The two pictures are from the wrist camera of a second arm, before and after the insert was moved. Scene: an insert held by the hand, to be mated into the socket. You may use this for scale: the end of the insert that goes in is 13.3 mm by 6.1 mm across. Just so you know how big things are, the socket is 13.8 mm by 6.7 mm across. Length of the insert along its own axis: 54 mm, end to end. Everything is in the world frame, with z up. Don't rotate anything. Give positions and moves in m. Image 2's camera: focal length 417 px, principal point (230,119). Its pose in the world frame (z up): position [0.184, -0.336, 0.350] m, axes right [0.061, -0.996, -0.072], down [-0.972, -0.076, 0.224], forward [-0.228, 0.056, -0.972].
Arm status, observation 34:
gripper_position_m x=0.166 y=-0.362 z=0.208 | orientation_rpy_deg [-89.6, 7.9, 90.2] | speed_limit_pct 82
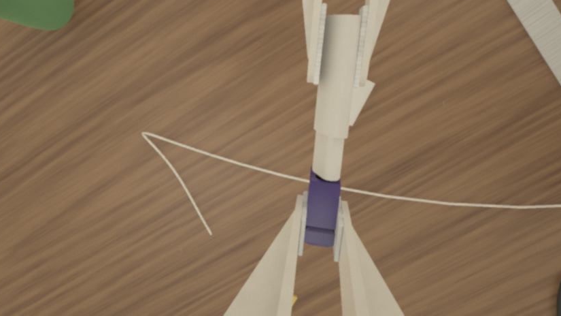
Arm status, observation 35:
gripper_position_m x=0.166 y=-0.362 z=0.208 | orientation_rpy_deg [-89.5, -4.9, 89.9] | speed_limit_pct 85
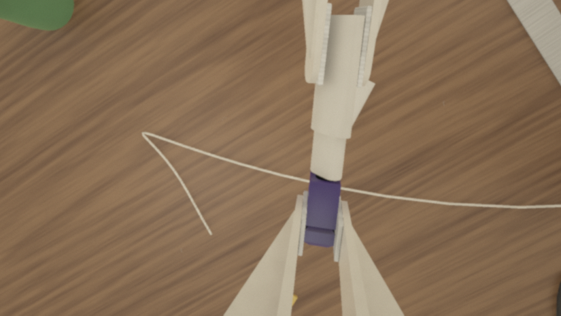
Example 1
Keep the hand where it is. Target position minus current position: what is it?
x=0.000 y=0.000 z=0.000
